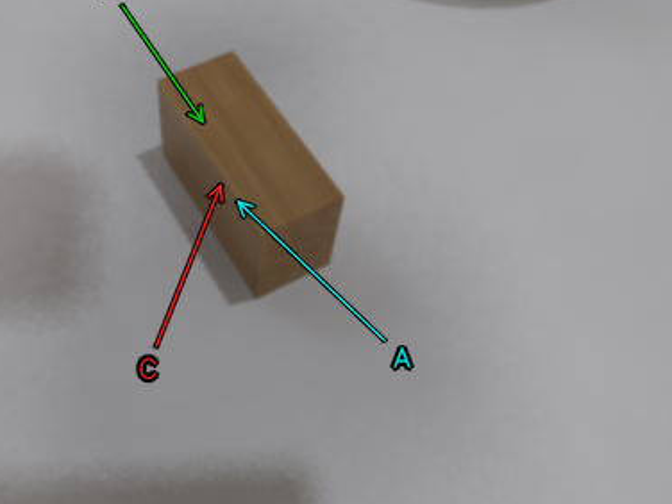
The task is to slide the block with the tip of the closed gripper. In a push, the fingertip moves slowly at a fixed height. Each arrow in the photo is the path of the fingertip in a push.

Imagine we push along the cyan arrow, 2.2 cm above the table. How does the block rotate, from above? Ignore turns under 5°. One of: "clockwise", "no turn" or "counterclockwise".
clockwise
